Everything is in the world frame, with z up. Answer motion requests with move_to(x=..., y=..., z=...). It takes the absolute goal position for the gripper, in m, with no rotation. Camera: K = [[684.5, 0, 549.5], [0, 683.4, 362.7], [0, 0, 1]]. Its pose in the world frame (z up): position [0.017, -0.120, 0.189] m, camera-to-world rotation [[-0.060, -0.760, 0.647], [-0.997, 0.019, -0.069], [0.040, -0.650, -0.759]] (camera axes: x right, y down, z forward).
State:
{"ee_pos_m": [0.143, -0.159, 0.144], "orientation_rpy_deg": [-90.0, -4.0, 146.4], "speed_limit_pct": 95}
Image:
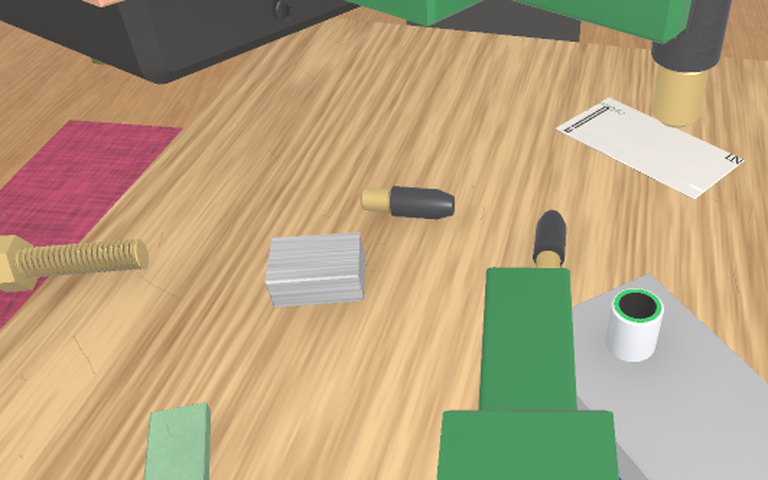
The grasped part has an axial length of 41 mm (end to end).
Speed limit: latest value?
95%

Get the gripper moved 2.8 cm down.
move_to(x=0.143, y=-0.159, z=0.116)

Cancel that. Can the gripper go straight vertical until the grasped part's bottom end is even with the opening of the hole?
move_to(x=0.143, y=-0.159, z=0.090)
